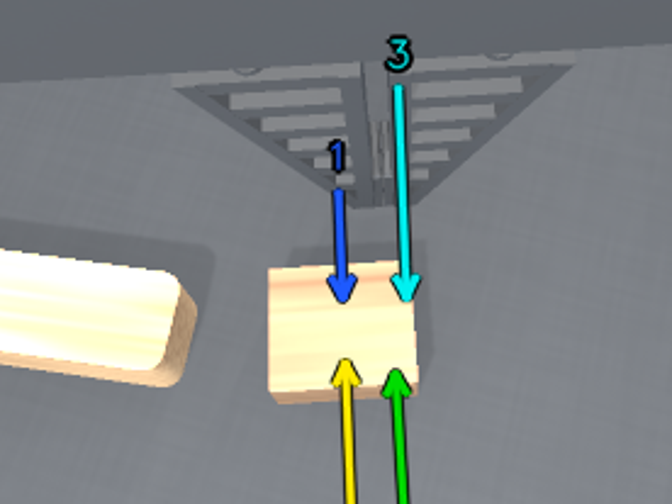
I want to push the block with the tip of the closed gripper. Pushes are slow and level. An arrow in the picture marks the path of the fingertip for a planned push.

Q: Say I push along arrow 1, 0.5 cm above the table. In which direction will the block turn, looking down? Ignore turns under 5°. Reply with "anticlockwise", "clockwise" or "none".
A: none
